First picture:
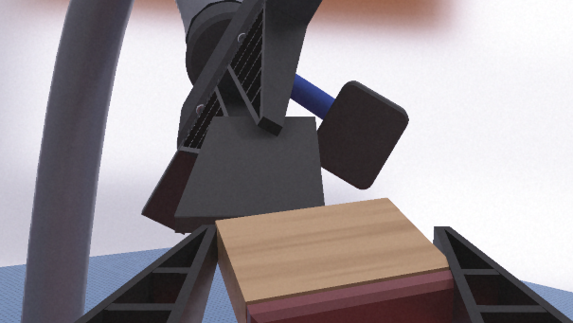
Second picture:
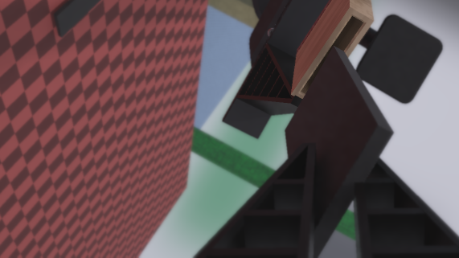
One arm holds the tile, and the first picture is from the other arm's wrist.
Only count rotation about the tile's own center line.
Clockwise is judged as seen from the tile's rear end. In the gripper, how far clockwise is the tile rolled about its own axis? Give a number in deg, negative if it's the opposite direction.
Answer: 30.8
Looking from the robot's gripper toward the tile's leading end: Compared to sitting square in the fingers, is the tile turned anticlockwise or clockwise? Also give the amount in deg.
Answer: clockwise, 30.8 degrees
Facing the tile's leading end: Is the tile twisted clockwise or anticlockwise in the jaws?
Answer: anticlockwise
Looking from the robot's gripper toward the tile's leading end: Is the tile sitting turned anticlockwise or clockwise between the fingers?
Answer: clockwise
